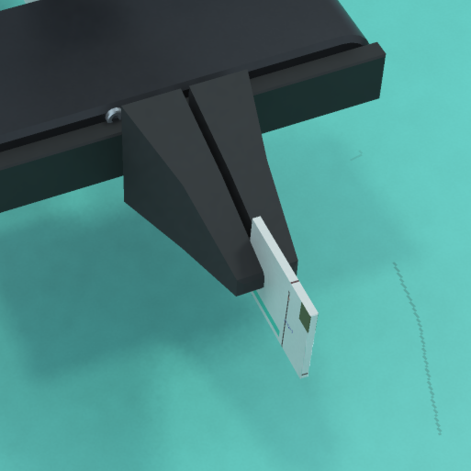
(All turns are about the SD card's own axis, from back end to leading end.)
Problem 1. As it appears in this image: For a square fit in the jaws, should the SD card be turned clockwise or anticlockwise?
anticlockwise

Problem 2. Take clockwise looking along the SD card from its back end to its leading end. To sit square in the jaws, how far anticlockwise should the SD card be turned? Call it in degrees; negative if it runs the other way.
-2

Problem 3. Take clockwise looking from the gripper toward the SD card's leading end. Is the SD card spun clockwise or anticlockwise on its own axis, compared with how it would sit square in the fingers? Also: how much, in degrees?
anticlockwise, 2°
